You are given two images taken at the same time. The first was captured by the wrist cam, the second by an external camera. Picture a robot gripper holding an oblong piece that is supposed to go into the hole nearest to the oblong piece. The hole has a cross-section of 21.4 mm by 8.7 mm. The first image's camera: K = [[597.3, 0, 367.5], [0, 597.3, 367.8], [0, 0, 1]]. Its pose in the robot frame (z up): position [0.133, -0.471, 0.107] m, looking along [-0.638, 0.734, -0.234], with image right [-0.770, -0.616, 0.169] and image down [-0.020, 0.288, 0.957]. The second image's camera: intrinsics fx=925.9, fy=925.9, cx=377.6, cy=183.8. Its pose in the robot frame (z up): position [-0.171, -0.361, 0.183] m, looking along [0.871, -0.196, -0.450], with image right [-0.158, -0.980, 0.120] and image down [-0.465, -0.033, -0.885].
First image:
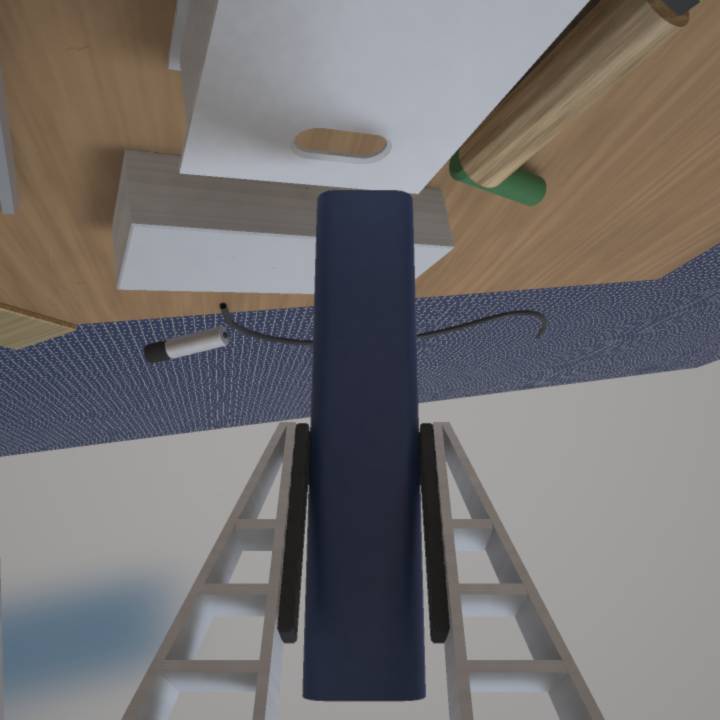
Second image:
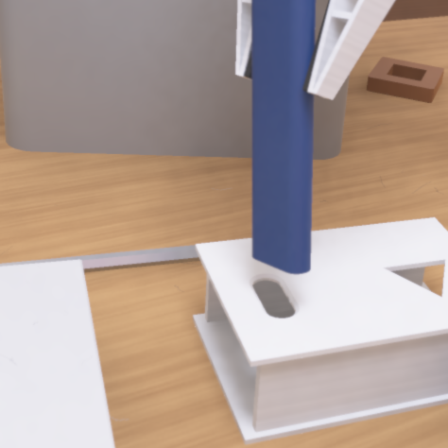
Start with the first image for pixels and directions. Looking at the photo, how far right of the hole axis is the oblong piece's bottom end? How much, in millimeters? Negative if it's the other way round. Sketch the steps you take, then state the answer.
Tip at (365, 201), hole at (342, 147)
Gap along the axis ≈ 13.1 mm
Pushed straight in, it lands at (355, 147)
Its miss has a component of 12.2 px right
Scale that way ≈ 4.55 px/mm
Offset = 12.2 / 4.55 = 2.7 mm
Answer: +2.7
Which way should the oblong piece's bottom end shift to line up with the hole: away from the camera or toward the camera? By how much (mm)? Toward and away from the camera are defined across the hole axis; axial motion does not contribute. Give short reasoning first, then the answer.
The first image: tip at (365, 201), hole at (342, 147)
The second image: tip at (281, 262), hole at (273, 295)
Let g be the gap along the axis, d the offset away from the first image's camera, and s the offset to the right in the first image
s ≈ 2.7 mm
In the first image it looks 11.6 mm out along the axis: 0.83 g + 0.56 d - 0.01 s = 11.6
In the second image it looks 9.4 mm out along the axis: 0.83 g - 0.43 d - 0.37 s = 9.4
Solving: g = 13.2 mm, d = 1.2 mm
Answer: 1.2 mm toward
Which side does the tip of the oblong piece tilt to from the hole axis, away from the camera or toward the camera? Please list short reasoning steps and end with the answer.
If it were straight, the oblong piece would be seen about 61° from end-on
It's seen about 57° from end-on
Its back end leans 61 - 57 = 4° toward the camera, so its tip points away from the camera
Answer: Away
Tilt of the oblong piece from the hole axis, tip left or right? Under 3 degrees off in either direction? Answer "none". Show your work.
Tip at (365, 201)
50 mm back along its center line: (364, 428)
If it were straight, that would be at (407, 428)
The difference has a component of 42.1 px left
At about 5.17 px/mm, that's 42.1 / 5.17 = 8.1 mm
Its back end leans asin(8.1 / 50) = 9° that way, so its tip points right
Answer: Right
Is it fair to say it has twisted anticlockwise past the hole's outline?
Yes
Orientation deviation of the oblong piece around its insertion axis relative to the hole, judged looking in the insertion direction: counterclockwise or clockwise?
counterclockwise
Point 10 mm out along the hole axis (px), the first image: (349, 187)
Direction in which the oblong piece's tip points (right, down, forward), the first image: [0.00, -0.95, 0.30]
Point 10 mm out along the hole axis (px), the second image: (276, 266)
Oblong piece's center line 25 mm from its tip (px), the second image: (281, 178)
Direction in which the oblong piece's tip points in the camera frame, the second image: [-0.04, 0.95, 0.30]
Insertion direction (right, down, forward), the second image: [-0.12, 0.88, 0.45]
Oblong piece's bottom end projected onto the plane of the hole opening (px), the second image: (277, 300)
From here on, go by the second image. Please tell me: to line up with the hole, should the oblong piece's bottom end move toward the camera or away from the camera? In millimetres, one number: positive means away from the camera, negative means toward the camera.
+2.7
